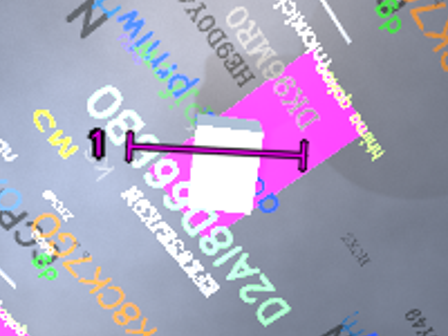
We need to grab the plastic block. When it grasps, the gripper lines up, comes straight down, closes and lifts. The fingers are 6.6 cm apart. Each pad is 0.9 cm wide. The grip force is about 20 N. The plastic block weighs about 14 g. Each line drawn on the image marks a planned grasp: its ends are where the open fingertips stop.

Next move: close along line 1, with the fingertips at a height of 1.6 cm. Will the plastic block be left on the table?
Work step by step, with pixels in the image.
Open fingertips: [129, 146] and [303, 155]
Way in: clear.
The fingers overlap it by 0.4 cm from their tips.
Width at the pads: 2.4 cm
Once gripped, the pads press on it head-on.
Weight: about 14 g
Center of mass: [223, 163], 0.6 cm horizontally from the middle of where it's gripped
The pads can hold that.
Answer: No.
